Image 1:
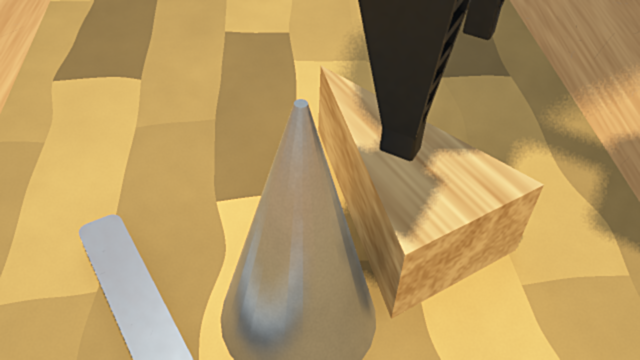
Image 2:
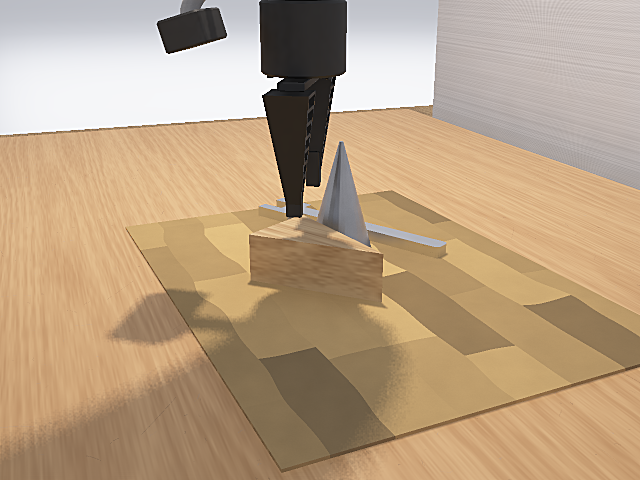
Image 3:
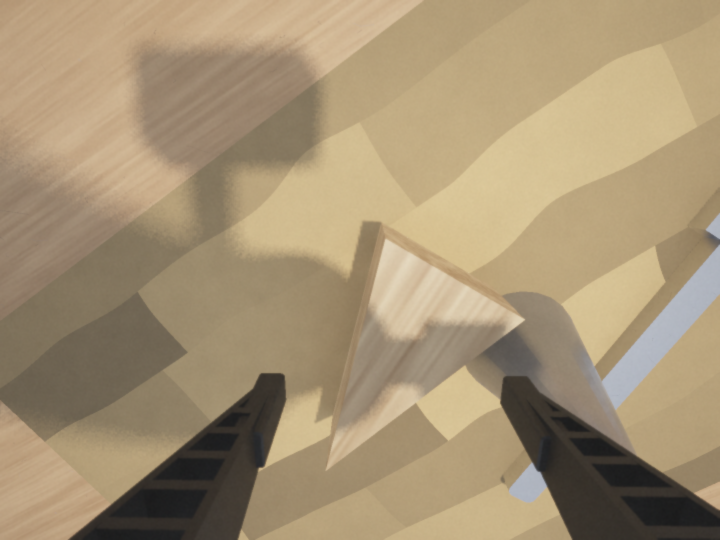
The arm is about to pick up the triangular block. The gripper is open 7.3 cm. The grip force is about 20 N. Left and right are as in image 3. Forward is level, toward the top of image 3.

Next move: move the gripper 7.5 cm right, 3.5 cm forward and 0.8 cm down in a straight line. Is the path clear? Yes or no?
Yes
